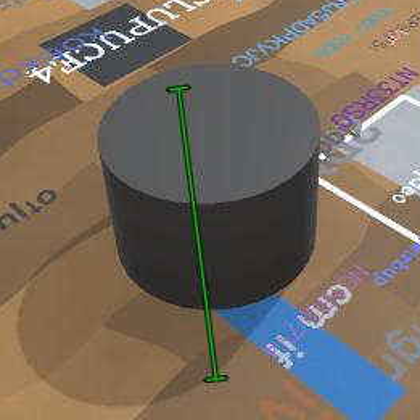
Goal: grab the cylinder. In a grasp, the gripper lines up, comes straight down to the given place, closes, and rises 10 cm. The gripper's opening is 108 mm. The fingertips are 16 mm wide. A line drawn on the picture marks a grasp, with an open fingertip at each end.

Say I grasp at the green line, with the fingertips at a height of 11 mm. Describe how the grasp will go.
It's held firmly, and lifts cleanly.
